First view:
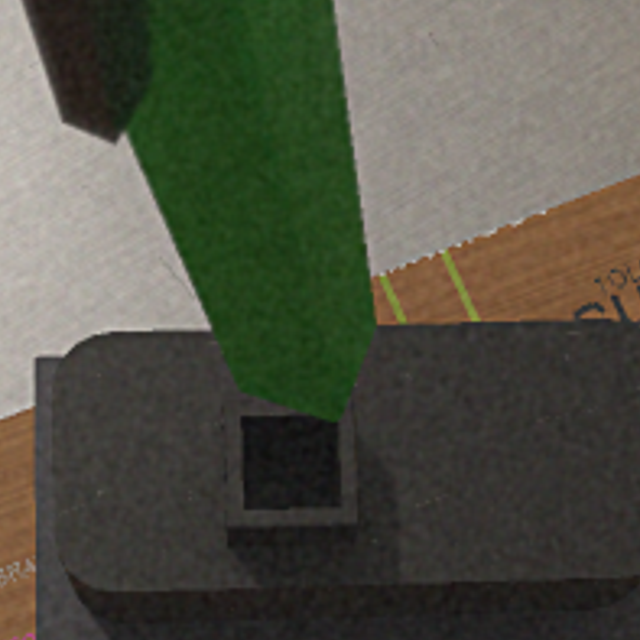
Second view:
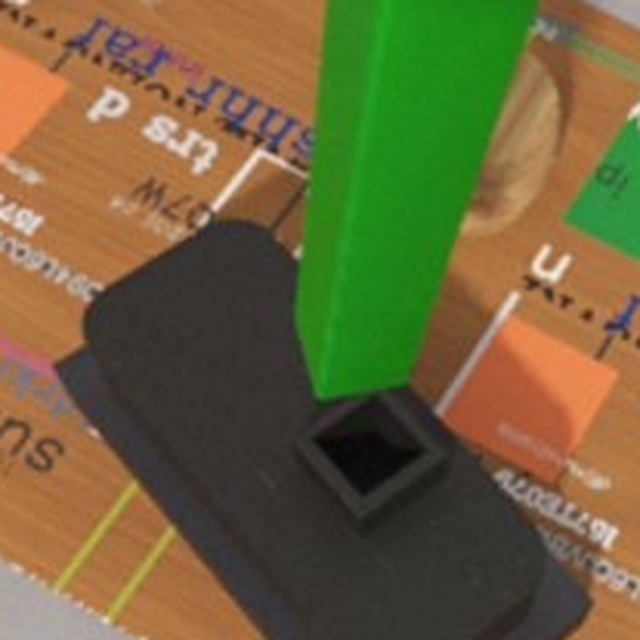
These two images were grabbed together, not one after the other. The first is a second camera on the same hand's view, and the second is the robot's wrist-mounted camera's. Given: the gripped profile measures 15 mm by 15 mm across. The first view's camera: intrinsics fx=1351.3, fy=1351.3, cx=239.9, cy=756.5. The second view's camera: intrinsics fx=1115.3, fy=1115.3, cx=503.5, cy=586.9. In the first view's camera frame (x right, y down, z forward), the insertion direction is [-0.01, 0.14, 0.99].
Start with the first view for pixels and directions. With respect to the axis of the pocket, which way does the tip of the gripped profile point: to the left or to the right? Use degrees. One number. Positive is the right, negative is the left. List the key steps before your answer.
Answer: Tip at [306, 354]
50 mm back along its center line: [252, 160]
If it were straight, that would be at [335, 128]
The difference has a component of 78.5 px to the left
At about 10.37 px/mm, that's 78.5 / 10.37 = 7.6 mm
Its top leans asin(7.6 / 50) = 9° that way, so its tip points to the right
Answer: +9

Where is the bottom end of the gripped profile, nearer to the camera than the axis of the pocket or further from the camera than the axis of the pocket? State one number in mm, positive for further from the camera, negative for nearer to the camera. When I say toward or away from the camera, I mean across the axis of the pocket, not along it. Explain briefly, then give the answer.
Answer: The first view: tip at [306, 354], pocket at [291, 461]
The second view: tip at [351, 347], pocket at [369, 444]
Let g be the gap along the axis, d the offset away from the first view's camera, and s the offset to the right in the first view
s ≈ 0.2 mm
In the first view it looks 14.1 mm out along the axis: 0.35 g + 0.94 d = 14.1
In the second view it looks 15.3 mm out along the axis: 0.44 g - 0.38 d + 0.81 s = 15.3
Solving: g = 35.8 mm, d = 1.7 mm
Answer: +1.7

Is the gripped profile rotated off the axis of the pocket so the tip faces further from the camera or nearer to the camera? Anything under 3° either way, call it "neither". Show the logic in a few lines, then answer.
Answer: Tip at [306, 354]
50 mm back along its center line: [252, 160]
If it were straight, that would be at [335, 128]
The difference has a component of 37.3 px nearer to the camera
At about 9.61 px/mm, that's 37.3 / 9.61 = 3.9 mm
Its top leans asin(3.9 / 50) = 4° that way, so its tip points further from the camera
Answer: Further

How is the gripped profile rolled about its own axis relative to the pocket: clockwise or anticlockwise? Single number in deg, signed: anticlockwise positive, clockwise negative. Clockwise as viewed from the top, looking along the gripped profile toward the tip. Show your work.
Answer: Across its tip, its midline runs from [254, 338] to [359, 371]
Matched to the pocket, that would run from [250, 359] to [362, 349]
So it's rolled about 23° clockwise
Answer: -23

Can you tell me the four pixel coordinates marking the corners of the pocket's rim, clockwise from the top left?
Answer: [240, 416], [338, 413], [342, 507], [243, 510]

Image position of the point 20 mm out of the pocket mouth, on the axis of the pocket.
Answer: [297, 412]

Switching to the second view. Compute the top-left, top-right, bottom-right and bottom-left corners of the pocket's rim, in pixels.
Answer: [310, 438], [376, 392], [428, 450], [362, 498]

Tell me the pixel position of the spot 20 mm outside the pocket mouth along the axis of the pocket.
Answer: [365, 393]

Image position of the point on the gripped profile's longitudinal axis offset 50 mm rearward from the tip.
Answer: [392, 159]

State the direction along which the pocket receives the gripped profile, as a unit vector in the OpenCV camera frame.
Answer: [-0.08, 0.32, 0.94]

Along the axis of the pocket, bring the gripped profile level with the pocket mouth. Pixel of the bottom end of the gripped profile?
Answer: [361, 447]

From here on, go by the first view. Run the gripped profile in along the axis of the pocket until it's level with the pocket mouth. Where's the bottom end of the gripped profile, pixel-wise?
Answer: [293, 452]
